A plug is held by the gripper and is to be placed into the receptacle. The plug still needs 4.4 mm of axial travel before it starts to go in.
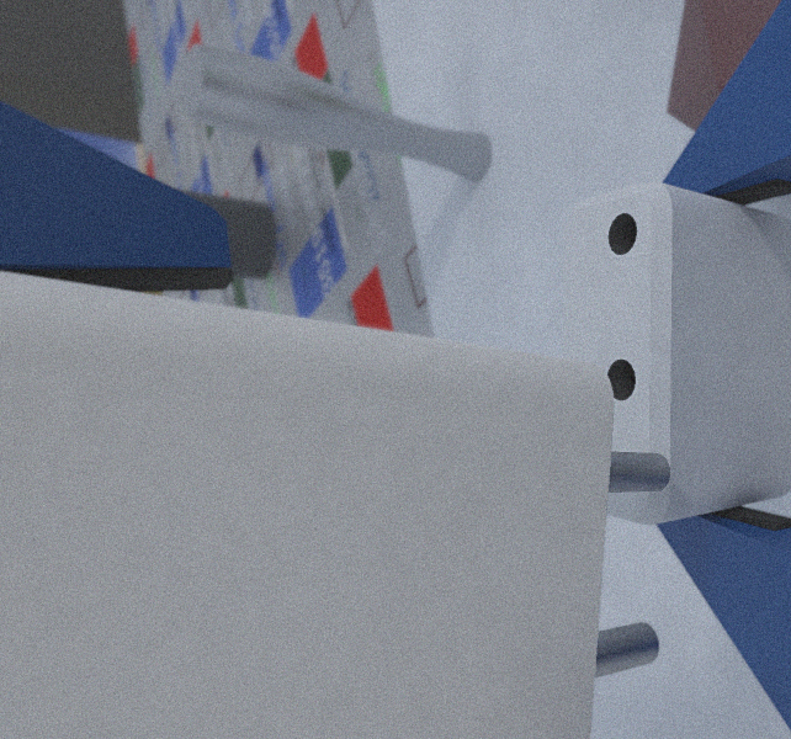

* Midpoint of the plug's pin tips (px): [653, 556]
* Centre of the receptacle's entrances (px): [621, 307]
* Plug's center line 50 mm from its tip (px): [126, 616]
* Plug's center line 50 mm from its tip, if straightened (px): [119, 696]
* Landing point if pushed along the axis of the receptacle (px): [679, 549]

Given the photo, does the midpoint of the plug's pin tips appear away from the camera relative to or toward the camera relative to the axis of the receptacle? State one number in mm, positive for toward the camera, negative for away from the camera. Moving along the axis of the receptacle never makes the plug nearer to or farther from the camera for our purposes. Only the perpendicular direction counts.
6.6

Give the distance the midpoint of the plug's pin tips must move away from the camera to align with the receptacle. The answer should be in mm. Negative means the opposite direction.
6.6

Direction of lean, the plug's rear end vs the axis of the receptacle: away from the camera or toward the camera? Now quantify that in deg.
Toward, 1°

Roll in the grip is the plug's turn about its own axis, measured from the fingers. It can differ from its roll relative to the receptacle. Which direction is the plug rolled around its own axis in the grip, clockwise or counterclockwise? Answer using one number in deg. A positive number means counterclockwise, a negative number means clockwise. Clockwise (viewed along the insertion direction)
0

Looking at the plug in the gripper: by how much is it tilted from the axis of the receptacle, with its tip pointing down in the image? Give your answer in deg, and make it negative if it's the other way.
6

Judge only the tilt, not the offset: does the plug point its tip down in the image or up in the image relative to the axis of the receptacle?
Down
